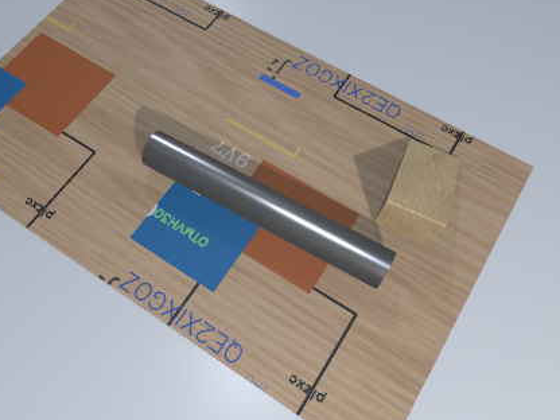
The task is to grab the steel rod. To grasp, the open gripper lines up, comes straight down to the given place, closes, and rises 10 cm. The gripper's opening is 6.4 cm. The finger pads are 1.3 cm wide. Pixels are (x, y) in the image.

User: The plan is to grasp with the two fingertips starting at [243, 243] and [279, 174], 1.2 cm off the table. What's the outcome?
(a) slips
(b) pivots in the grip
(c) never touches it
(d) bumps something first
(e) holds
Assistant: e
